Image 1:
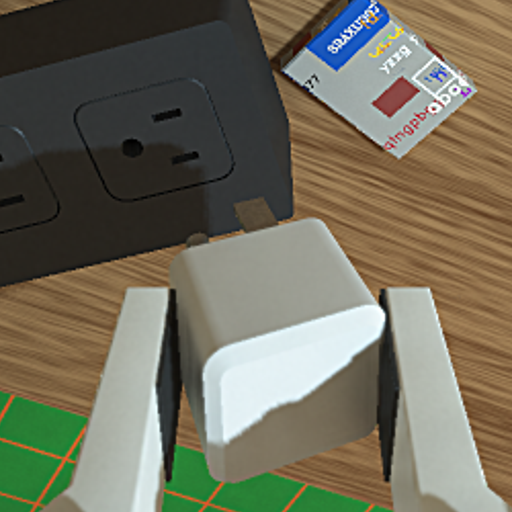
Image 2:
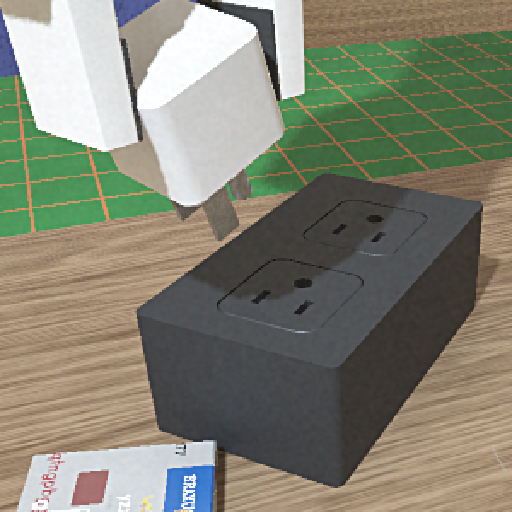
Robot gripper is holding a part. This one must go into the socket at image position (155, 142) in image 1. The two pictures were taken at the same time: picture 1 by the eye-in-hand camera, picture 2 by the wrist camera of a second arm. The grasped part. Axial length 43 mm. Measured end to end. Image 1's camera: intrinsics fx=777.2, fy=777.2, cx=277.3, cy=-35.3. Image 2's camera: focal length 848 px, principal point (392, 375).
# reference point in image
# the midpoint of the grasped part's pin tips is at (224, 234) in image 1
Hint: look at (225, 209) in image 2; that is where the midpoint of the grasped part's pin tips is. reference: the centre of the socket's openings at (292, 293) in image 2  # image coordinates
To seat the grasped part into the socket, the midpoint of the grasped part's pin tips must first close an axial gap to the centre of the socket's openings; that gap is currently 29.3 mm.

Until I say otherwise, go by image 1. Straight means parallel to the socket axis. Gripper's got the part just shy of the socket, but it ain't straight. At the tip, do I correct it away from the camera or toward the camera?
Toward

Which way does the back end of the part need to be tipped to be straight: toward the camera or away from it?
The back end needs to be tipped away from the camera.

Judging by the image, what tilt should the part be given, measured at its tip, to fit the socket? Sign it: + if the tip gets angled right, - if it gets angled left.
17.9°

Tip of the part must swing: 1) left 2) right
2

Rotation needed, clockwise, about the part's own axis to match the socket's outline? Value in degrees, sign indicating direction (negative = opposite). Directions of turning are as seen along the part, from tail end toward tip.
-15.8

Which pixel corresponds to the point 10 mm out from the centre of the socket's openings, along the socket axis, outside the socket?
(149, 169)

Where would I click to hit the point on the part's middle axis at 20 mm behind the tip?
(255, 302)

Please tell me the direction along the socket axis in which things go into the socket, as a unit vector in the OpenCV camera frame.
[-0.02, -0.40, 0.92]

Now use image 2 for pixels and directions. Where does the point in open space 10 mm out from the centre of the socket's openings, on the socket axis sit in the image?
(289, 259)

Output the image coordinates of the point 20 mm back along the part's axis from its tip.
(198, 139)

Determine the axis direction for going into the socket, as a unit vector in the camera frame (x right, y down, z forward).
[-0.01, 0.81, 0.58]

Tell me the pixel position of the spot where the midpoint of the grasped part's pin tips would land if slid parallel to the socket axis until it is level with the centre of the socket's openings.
(237, 317)

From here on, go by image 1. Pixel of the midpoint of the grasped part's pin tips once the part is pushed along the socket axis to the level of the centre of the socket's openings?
(229, 146)
